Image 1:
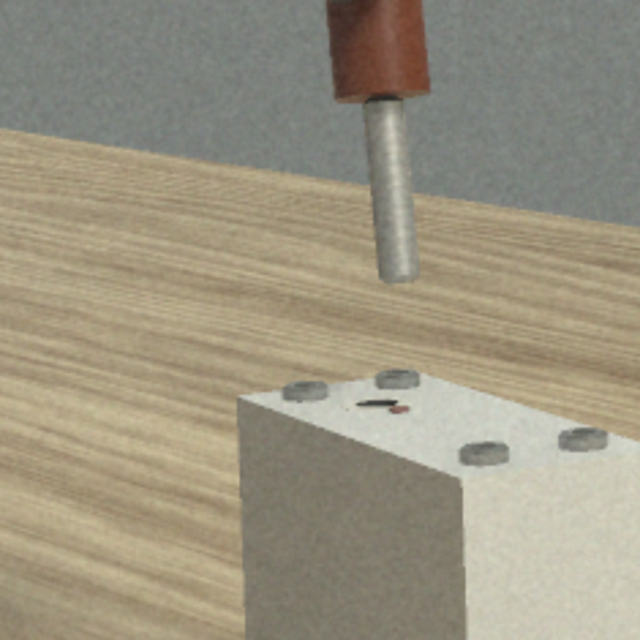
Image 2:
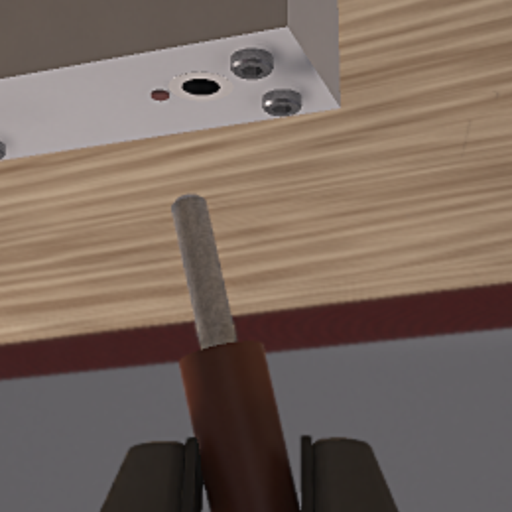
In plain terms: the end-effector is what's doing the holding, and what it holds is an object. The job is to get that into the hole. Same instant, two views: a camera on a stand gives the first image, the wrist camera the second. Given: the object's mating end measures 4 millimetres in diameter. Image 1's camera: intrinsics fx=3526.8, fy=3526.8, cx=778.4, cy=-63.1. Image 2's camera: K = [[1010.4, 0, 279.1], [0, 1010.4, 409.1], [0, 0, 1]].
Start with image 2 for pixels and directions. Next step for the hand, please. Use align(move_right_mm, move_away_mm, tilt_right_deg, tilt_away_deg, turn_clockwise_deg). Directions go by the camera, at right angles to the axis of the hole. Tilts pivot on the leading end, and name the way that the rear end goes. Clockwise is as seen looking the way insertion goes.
align(1.5, -2.6, -11, 3, 0)
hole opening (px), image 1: [377, 403]
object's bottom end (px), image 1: [400, 282]
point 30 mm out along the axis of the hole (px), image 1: [366, 94]
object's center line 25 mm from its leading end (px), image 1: [376, 25]
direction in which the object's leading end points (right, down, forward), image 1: [0.11, 0.99, -0.13]
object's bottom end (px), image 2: [187, 199]
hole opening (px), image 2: [201, 86]
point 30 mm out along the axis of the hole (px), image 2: [202, 356]
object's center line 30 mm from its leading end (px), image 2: [244, 462]
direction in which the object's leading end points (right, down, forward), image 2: [-0.22, -0.96, 0.16]
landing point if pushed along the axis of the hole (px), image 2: [187, 96]
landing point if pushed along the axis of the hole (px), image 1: [404, 405]
